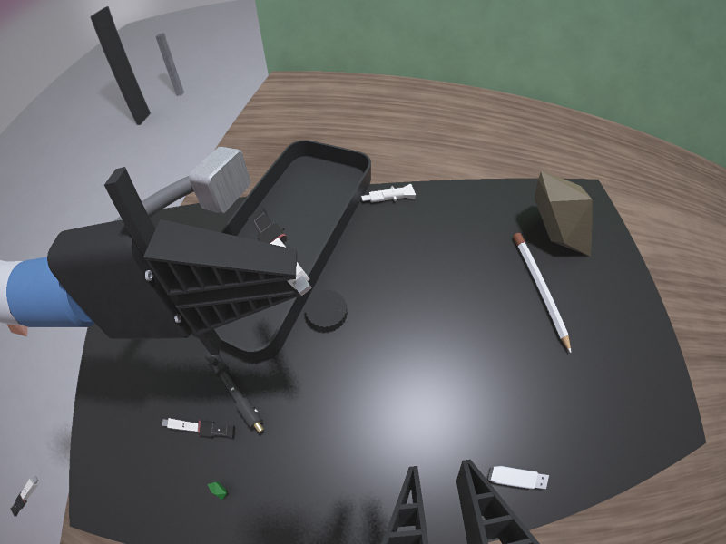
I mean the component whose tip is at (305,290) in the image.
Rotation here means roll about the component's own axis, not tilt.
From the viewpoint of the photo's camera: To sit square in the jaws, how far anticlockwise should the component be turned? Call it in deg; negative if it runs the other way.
-20
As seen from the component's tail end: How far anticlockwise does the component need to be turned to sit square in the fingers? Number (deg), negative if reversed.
20
